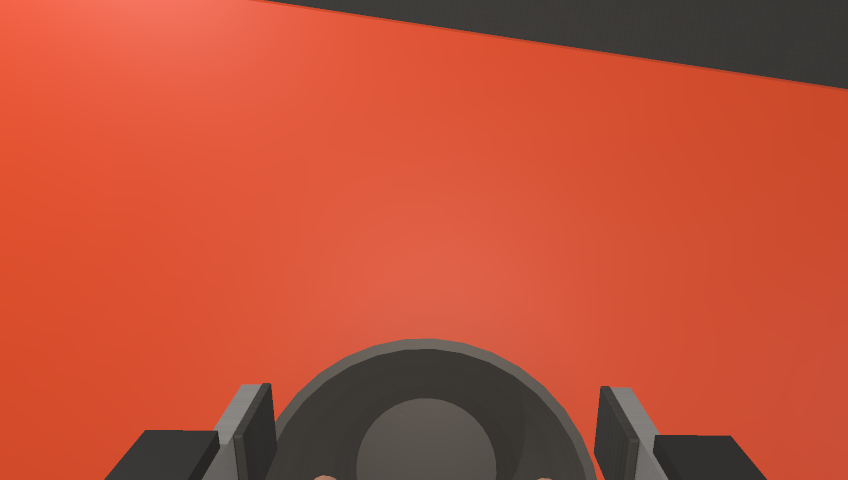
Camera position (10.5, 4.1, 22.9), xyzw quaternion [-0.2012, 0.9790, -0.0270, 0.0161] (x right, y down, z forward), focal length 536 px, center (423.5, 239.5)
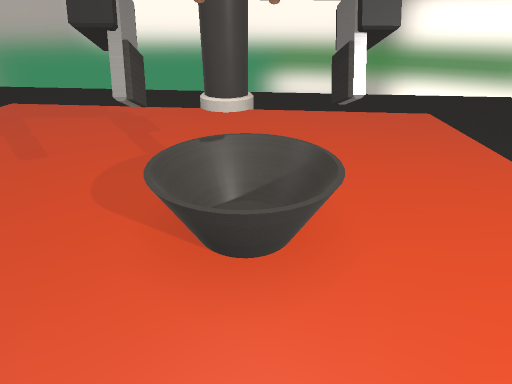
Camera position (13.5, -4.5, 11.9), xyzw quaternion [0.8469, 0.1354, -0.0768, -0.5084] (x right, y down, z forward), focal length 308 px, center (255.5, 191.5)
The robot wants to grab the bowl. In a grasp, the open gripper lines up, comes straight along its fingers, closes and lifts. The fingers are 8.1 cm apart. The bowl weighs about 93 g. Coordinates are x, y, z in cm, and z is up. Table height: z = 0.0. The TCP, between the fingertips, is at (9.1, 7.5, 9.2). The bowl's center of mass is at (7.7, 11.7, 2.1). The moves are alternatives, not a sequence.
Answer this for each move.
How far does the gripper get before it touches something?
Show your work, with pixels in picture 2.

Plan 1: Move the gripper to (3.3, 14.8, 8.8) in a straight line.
Path of the gripper's tip: (242, 102) to (198, 79)
Height above the table: 9.2 cm to 8.8 cm
Nothing is in the way.
Answer: All the way

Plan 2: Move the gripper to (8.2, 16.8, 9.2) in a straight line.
Path of the gripper's tip: (242, 102) to (277, 73)
Height above the table: 9.2 cm to 9.2 cm
Nothing is in the way.
Answer: All the way

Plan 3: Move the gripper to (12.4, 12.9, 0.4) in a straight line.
Path of the gripper's tip: (242, 102) to (318, 224)
Height above the table: 9.2 cm to 0.4 cm
After 10.1 cm, the body of the gripper hits the bowl at (316, 145).
Answer: About 10.1 cm
